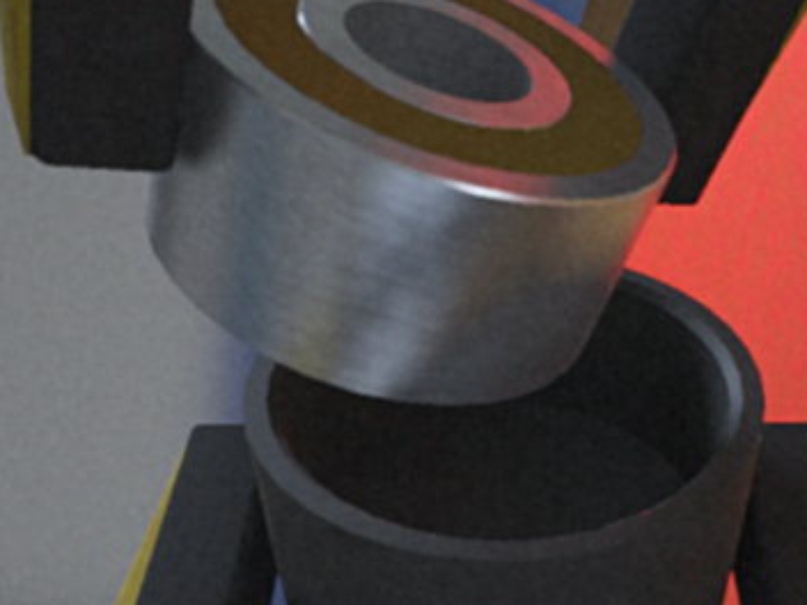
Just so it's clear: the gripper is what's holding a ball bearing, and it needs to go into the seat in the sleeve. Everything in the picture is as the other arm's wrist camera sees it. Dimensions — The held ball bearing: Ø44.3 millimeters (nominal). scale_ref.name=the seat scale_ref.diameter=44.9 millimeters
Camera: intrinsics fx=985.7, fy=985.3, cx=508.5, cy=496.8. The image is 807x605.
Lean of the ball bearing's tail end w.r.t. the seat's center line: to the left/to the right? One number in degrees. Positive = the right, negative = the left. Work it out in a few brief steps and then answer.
Leading end at [381, 249]
20 mm back along its center line: [439, 54]
If it were straight, that would be at [361, 36]
The difference has a component of 77.5 px to the right
At about 11.8 px/mm, that's 77.5 / 11.8 = 6.6 mm
Its tail end leans asin(6.6 / 20) = 19° that way, so its leading end points to the left
Final answer: 19

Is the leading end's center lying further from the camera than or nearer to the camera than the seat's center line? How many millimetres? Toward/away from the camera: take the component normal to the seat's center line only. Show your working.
Leading end at [381, 249], seat at [504, 375]
Gap along the axis ≈ 9.7 mm
Pushed straight in, it lands at [390, 333]
Its miss has a component of 47.0 px further from the camera
Scale that way ≈ 5.53 px/mm
Offset = 47.0 / 5.53 = 8.5 mm
Final answer: 8.5 mm further

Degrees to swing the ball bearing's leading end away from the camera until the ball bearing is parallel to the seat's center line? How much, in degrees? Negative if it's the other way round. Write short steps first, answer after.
If it were straight, the ball bearing would be seen about 62° from end-on
It's seen about 58° from end-on
Its tail end leans 62 - 58 = 4° nearer to the camera, so its leading end points further from the camera
Final answer: -4

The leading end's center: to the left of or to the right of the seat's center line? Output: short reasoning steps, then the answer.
Leading end at [381, 249], seat at [504, 375]
Gap along the axis ≈ 9.7 mm
Pushed straight in, it lands at [390, 333]
Its miss has a component of 112.0 px to the left
Scale that way ≈ 9.76 px/mm
Offset = 112.0 / 9.76 = 11.5 mm
Final answer: Left
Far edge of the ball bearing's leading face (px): [388, 143]
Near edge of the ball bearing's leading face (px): [372, 395]
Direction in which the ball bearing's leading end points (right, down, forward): [-0.33, 0.66, 0.67]
